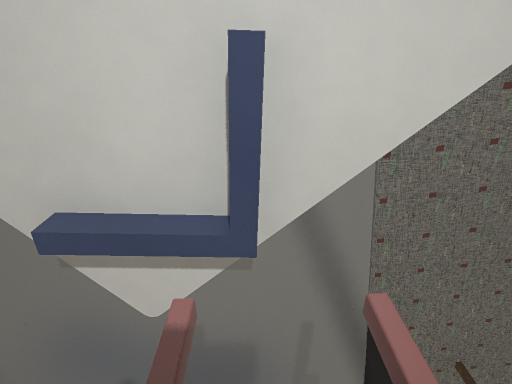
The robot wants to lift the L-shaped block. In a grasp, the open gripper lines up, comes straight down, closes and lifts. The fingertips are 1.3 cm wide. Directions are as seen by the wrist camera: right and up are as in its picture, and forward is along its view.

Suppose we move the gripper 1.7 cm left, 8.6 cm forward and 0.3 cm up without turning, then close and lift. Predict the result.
The fingers miss it, and close on air.

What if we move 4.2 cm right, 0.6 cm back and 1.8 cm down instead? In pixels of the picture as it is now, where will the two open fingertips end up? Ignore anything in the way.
(293, 356) and (469, 351)

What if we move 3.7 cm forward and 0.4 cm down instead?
(209, 289) and (339, 286)

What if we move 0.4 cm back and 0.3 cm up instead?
(194, 304) and (367, 299)

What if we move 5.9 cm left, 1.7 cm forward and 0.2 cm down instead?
(85, 298) and (232, 295)
